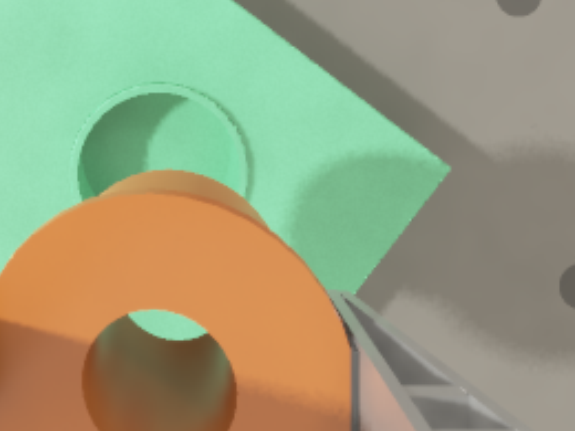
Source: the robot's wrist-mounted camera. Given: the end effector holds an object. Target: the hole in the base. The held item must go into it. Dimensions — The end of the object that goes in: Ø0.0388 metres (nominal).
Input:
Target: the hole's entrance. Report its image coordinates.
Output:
(158, 173)

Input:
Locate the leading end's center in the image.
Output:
(173, 279)

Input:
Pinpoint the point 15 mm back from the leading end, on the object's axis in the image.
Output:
(166, 328)

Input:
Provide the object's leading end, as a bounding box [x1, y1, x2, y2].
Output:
[65, 169, 286, 390]

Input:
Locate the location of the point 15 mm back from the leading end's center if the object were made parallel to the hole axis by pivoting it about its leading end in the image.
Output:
(180, 329)

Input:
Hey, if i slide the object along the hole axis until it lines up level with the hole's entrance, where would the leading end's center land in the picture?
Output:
(159, 182)

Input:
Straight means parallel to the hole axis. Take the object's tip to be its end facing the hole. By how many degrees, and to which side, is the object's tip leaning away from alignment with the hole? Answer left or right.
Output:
8.1 degrees, right

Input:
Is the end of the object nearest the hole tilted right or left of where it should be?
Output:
right

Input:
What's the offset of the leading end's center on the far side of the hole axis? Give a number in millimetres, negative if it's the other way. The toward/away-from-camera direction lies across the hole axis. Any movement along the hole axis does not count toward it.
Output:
2.1

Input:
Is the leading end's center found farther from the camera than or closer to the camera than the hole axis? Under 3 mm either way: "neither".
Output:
neither

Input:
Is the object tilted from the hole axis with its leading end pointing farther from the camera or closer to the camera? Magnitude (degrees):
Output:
1.7 deg farther

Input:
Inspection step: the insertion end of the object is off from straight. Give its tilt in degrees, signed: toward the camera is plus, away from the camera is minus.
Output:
-1.7°

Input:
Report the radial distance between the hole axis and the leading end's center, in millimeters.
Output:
2.1

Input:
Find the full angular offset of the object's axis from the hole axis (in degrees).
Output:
8.2
